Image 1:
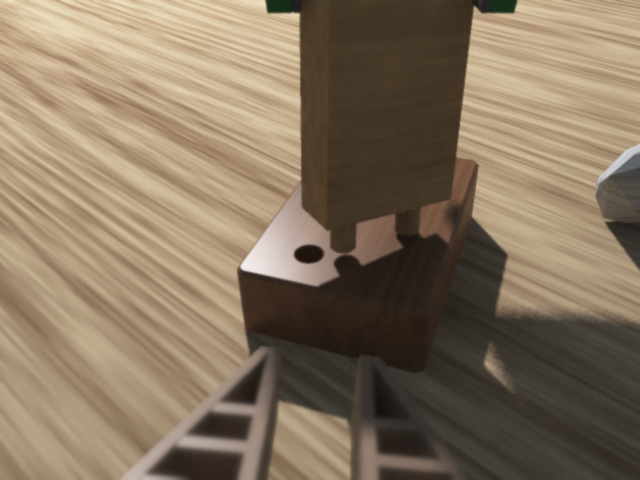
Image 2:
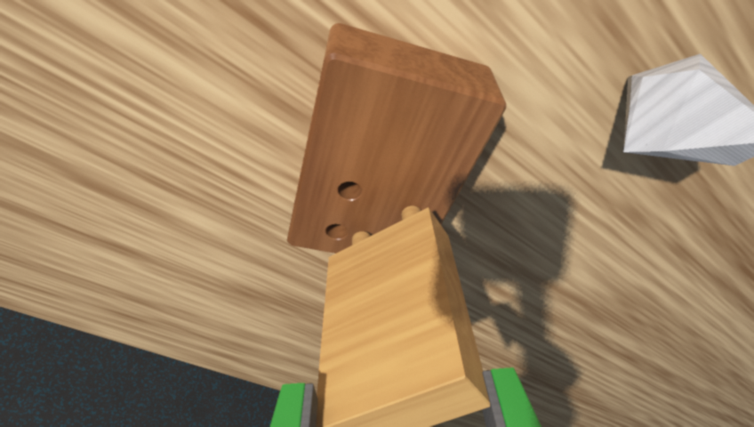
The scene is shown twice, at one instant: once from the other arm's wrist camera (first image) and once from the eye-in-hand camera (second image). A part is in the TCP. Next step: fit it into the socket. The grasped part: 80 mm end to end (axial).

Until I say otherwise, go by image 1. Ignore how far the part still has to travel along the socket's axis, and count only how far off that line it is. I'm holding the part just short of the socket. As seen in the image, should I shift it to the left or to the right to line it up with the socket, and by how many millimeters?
To the left, 17.3 mm

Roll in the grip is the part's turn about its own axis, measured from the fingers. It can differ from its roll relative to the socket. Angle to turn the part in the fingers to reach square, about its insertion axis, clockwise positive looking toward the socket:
+27.8°

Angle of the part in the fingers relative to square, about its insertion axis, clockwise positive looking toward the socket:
-27.8°

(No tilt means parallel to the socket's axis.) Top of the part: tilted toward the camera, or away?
Away

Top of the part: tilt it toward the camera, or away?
Toward

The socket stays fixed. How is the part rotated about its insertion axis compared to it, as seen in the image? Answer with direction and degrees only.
clockwise 42.2 degrees

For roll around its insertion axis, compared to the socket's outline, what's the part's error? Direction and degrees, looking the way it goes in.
Clockwise 42.2°

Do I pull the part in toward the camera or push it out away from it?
Push it out away from the camera, 6.4 mm.

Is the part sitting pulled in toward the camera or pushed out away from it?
Pulled in toward the camera, 6.4 mm.

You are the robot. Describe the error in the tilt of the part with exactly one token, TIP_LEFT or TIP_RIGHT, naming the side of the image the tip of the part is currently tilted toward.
TIP_LEFT

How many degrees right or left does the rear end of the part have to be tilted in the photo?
1.7° left.
